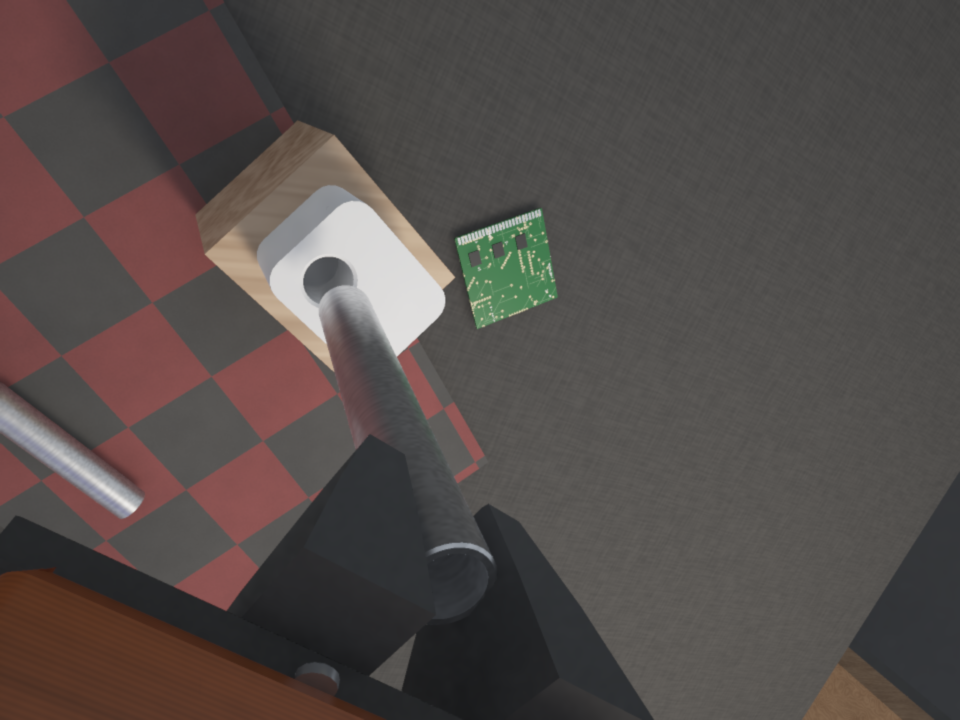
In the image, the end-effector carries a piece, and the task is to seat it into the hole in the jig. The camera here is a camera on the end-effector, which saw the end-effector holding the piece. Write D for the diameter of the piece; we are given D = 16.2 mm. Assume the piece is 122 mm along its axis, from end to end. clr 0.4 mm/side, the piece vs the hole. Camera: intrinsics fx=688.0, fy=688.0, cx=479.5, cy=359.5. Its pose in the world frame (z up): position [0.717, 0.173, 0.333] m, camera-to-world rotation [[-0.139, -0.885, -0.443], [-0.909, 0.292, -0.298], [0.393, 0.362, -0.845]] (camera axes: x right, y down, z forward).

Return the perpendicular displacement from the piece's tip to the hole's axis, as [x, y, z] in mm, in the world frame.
[3.2, -0.3, 0.0]
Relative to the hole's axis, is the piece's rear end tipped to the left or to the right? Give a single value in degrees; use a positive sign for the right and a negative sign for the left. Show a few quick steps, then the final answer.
Tip at (345, 310)
50 mm back along its center line: (372, 382)
If it were straight, that would be at (391, 371)
The difference has a component of 19.9 px to the left
At about 4.02 px/mm, that's 19.9 / 4.02 = 5.0 mm
Its rear end leans asin(5.0 / 50) = 6° that way, so its tip points to the right
Answer: -6
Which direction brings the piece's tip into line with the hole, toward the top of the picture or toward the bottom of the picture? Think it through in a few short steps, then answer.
Tip at (345, 310), hole at (329, 282)
Gap along the axis ≈ 21.1 mm
Pushed straight in, it lands at (330, 291)
Its miss has a component of 9.4 px toward the bottom of the picture
Scale that way ≈ 2.91 px/mm
Offset = 9.4 / 2.91 = 3.2 mm
Answer: up
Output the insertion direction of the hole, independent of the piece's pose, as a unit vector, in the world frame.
[0.00, 0.00, -1.00]
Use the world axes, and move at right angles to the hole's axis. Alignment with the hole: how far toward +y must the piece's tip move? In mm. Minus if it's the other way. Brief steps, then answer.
Move to the right ≈ -0.2 mm, along [-0.15, -0.99, 0.00]
Move toward the bottom of the picture ≈ -3.2 mm, along [-0.99, 0.15, 0.00]
y: -0.2 × -0.99 + -3.2 × 0.15 = -0.3 mm
Answer: -0.3
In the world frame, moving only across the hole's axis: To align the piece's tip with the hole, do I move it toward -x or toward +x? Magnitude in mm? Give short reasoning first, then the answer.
Move to the right ≈ -0.2 mm, along [-0.15, -0.99, 0.00]
Move toward the bottom of the picture ≈ -3.2 mm, along [-0.99, 0.15, 0.00]
x: -0.2 × -0.15 + -3.2 × -0.99 = 3.2 mm
Answer: 3.2 mm +x
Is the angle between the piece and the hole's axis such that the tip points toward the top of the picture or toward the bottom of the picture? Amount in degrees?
2° up
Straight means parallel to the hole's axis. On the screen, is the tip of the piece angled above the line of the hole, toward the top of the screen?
Yes
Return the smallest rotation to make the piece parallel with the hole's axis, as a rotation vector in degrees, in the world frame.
[6, 1, 0]
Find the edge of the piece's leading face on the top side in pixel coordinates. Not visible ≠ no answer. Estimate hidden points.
(343, 285)
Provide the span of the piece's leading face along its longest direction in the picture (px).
53
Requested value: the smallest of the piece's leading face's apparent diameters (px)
49
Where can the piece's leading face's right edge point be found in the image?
(371, 308)
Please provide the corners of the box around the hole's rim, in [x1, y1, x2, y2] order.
[303, 257, 354, 306]
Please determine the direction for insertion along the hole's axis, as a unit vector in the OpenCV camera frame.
[-0.39, -0.36, 0.85]
